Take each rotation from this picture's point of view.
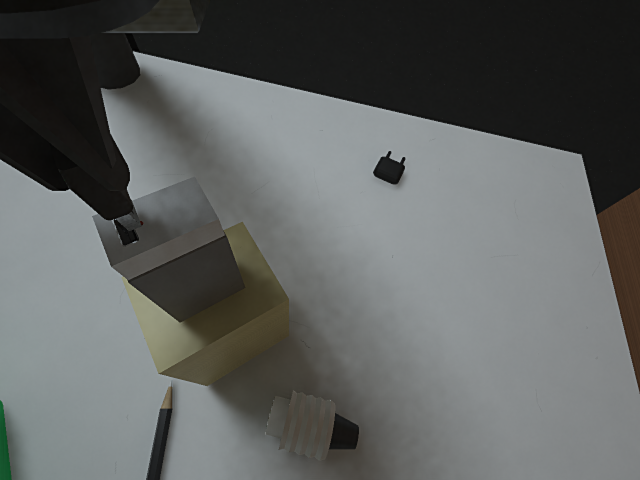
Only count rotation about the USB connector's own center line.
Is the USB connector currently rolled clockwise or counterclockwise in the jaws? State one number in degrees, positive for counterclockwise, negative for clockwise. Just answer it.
28.5
